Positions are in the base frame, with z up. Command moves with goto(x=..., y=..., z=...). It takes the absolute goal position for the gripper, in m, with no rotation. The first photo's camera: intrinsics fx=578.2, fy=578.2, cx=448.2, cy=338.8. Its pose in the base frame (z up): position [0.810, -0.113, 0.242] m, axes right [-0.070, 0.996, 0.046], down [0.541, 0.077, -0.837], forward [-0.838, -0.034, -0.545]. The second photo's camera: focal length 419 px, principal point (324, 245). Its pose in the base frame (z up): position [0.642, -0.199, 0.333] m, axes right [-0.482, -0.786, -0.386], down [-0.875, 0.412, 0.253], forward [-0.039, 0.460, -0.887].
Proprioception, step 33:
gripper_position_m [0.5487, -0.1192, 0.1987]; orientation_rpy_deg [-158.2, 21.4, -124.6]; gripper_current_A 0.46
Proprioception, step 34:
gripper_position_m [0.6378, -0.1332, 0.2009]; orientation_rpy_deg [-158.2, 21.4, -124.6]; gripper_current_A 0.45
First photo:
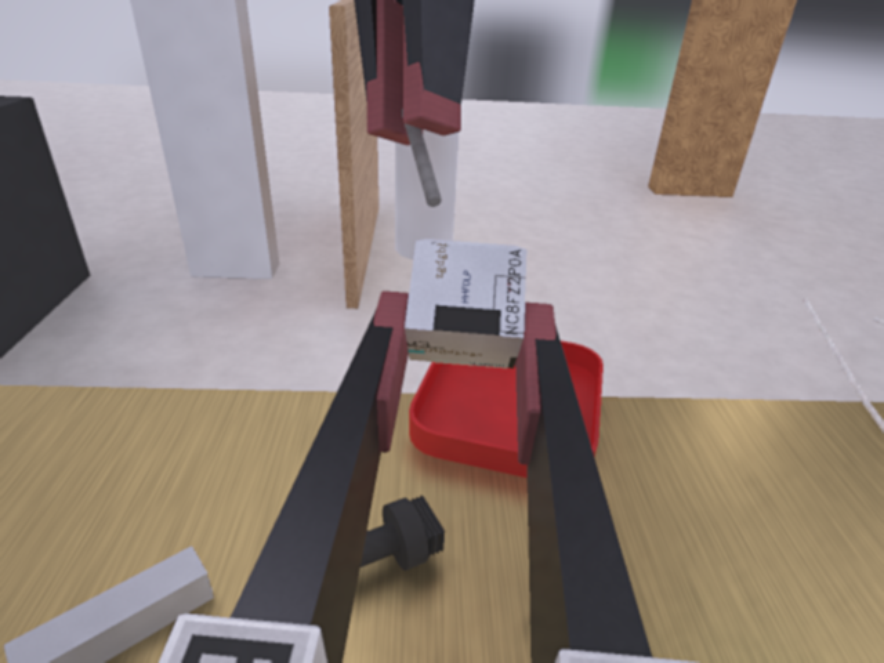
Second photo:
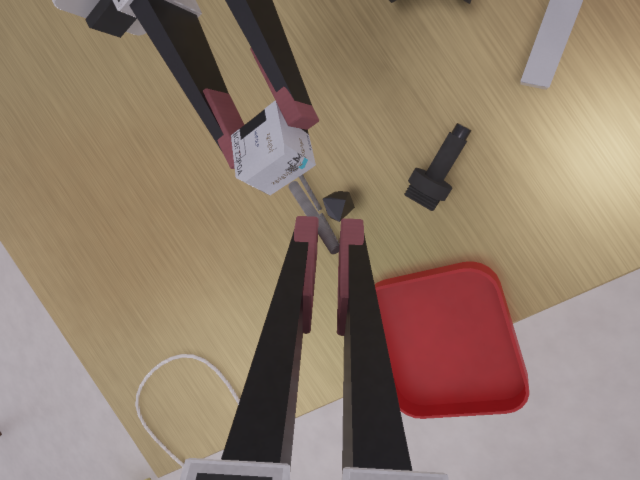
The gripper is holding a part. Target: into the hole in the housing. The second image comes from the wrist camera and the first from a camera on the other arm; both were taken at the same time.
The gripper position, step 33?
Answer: [0.5487, -0.1192, 0.1987]
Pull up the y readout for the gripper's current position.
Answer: -0.1332
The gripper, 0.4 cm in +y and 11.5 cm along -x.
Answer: goto(x=0.5228, y=-0.1292, z=0.2009)
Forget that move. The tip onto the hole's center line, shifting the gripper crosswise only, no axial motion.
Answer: goto(x=0.6341, y=-0.1302, z=0.1953)
